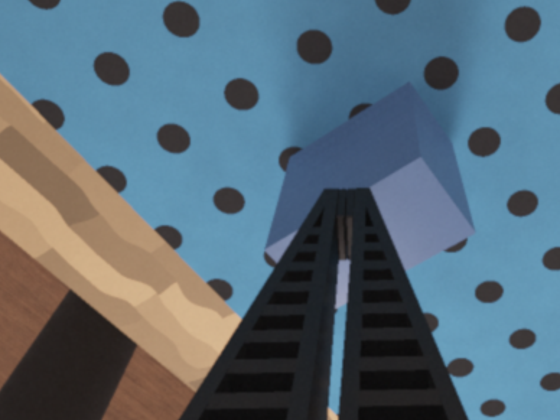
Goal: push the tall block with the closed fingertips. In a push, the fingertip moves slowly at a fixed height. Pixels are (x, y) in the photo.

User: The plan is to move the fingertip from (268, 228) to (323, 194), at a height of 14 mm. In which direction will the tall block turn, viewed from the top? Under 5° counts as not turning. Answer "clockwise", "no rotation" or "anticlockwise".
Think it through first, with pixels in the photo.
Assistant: In the photo, it goes mostly right.
The center of mass is at (370, 189). Projected to the push's height, it's at (370, 164).
The push's line passes through the center of mass.
Pushing right, through the center of mass, slides it with almost no turn.
Answer: no rotation
